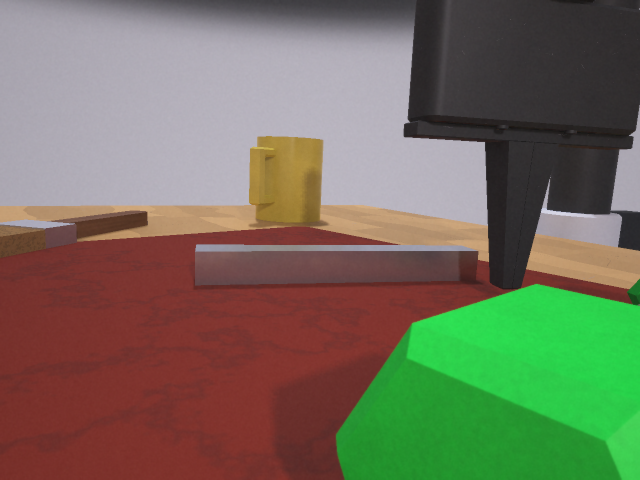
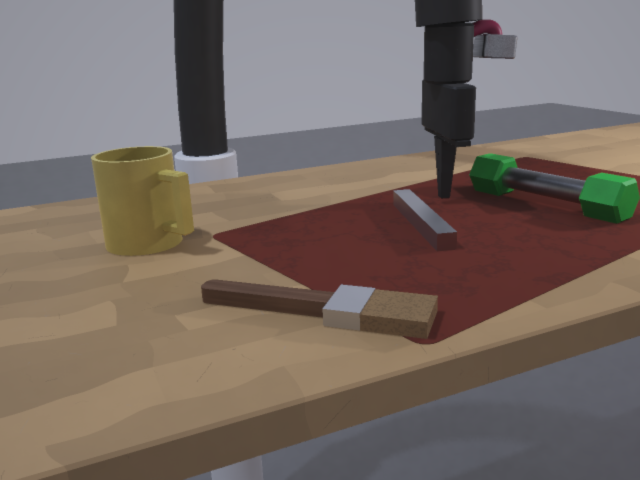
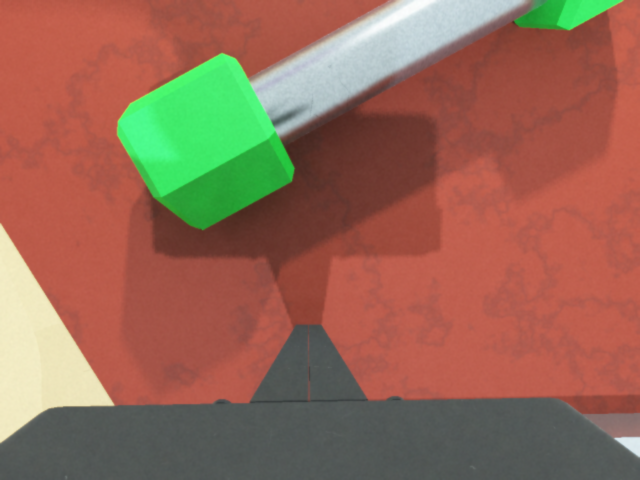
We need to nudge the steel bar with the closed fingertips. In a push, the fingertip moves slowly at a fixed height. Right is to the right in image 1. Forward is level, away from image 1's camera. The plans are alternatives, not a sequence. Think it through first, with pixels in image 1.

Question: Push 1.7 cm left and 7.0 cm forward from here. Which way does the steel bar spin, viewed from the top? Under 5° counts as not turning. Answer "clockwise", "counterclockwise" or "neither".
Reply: Center of mass: (341, 263)
Path: (504, 287) to (433, 256)
Looking along the push, its line passes 6.7 cm right of the center of mass.
Pushing on the right turns it counterclockwise.
Answer: counterclockwise

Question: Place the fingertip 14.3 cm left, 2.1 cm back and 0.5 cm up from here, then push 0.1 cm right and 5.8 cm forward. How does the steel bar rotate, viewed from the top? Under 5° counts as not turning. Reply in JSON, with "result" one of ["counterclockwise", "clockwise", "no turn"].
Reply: Center of mass: (341, 263)
Path: (190, 273) to (222, 249)
Looking along the push, its line passes 6.6 cm left of the center of mass.
Pushing on the left turns it clockwise.
Answer: {"result": "clockwise"}

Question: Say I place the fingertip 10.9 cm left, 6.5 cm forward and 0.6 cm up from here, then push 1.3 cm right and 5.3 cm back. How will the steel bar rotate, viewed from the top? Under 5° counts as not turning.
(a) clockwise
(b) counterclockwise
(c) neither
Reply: Center of mass: (341, 263)
Path: (285, 242) to (302, 260)
Looking along the push, its line passes 2.4 cm right of the center of mass.
Pushing on the right turns it counterclockwise.
Answer: b

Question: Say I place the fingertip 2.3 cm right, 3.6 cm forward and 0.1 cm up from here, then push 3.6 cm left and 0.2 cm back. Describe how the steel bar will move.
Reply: Center of mass: (341, 263)
Path: (521, 270) to (458, 268)
The line of the push goes through the center of mass.
That leaves almost no lever to turn it.
Answer: It slides along with almost no turn.

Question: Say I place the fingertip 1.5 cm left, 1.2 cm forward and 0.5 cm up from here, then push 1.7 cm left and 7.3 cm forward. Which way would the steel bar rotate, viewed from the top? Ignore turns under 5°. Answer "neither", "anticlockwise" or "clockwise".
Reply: Center of mass: (341, 263)
Path: (466, 270) to (404, 244)
Looking along the push, its line passes 5.5 cm right of the center of mass.
Pushing on the right turns it counterclockwise.
Answer: anticlockwise

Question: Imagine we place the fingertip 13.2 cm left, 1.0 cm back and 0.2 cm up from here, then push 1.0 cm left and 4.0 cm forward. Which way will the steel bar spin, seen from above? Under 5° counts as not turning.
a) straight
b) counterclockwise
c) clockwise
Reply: Center of mass: (341, 263)
Path: (222, 275) to (220, 256)
Looking along the push, its line passes 6.3 cm left of the center of mass.
Pushing on the left turns it clockwise.
Answer: c

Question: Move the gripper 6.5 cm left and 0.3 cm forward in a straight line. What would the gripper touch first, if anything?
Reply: Path of the gripper's tip: (504, 287) to (366, 279)
Height above the table: 0.6 cm to 0.6 cm
Nothing is in the way.
Answer: Nothing

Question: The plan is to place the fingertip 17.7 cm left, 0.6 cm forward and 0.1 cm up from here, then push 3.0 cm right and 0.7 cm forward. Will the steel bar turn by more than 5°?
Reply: Center of mass: (341, 263)
Path: (135, 267) to (202, 266)
The line of the push goes through the center of mass.
That leaves almost no lever to turn it.
Answer: No
